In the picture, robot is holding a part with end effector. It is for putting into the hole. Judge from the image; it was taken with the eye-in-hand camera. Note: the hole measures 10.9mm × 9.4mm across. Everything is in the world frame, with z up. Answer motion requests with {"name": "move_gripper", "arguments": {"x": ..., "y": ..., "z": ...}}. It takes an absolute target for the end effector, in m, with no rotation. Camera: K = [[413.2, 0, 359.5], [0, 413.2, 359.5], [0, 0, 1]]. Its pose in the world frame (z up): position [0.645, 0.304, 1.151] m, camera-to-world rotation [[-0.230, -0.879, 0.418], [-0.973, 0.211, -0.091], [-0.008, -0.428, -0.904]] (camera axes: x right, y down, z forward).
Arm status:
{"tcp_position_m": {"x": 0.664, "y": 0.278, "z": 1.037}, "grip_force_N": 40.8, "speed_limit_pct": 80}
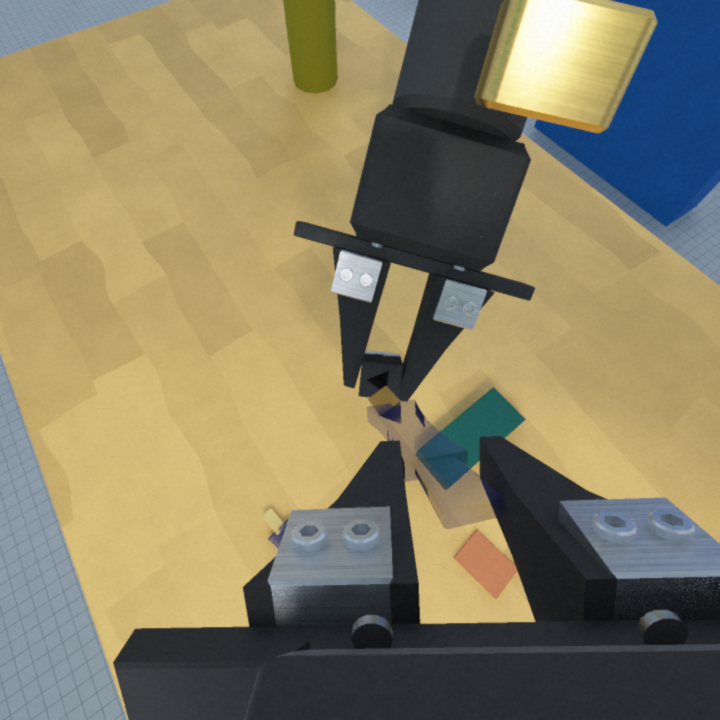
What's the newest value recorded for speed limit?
80%
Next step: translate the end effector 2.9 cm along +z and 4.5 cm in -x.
{"name": "move_gripper", "arguments": {"x": 0.619, "y": 0.278, "z": 1.066}}
